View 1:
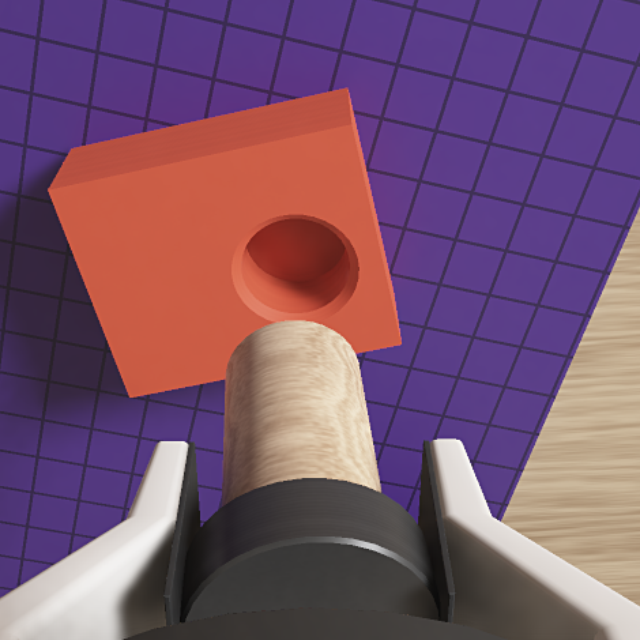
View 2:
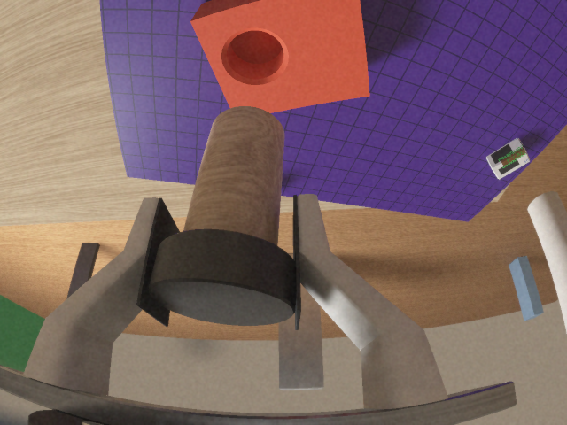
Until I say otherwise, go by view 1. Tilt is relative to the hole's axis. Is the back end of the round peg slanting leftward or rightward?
It slants rightward.
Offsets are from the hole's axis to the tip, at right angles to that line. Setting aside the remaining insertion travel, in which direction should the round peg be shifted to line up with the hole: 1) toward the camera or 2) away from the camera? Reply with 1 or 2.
2
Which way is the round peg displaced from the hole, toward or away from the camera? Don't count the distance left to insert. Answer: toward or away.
toward
